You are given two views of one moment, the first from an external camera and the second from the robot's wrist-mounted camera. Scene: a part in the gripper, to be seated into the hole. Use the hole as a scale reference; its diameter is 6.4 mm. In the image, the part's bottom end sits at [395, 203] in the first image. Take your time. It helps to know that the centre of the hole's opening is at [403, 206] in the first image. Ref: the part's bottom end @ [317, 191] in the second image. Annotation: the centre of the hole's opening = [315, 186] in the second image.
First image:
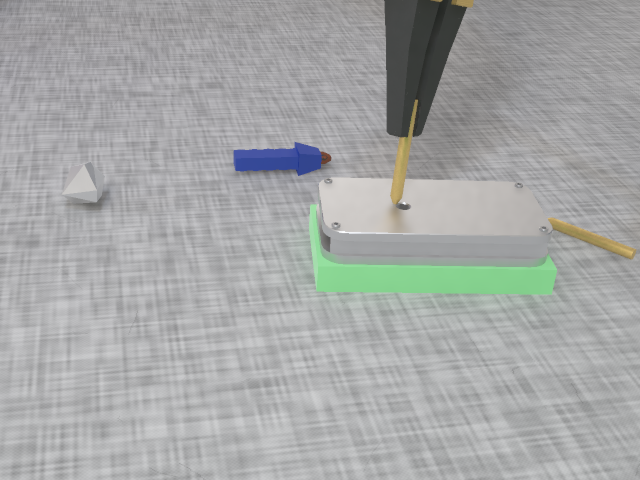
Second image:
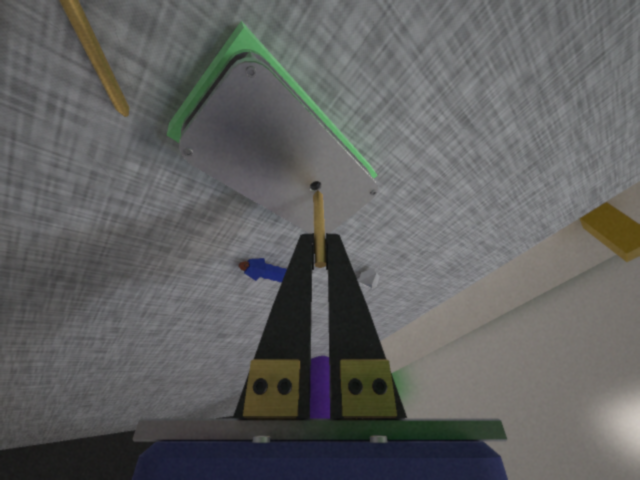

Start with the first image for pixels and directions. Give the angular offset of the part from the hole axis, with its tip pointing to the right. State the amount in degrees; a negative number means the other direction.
-2

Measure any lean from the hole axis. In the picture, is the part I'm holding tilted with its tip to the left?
Yes

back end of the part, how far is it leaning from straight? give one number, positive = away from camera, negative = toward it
+14°

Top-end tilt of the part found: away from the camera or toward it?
The top end is tilted 14° away from the camera.

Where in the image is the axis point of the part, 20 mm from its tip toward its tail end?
[401, 162]

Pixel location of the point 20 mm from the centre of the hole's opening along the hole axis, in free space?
[408, 167]

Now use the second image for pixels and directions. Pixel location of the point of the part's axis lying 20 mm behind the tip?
[318, 217]

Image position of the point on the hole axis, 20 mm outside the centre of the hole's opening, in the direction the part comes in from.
[325, 209]

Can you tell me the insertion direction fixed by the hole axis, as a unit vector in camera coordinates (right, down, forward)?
[-0.26, -0.73, 0.63]

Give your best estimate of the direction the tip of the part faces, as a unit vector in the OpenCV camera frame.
[-0.03, -0.81, 0.59]

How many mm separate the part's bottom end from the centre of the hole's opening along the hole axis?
0.4 mm

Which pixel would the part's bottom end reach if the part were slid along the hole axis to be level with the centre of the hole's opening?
[317, 191]

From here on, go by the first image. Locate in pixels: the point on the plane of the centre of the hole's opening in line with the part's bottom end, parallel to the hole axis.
[394, 204]
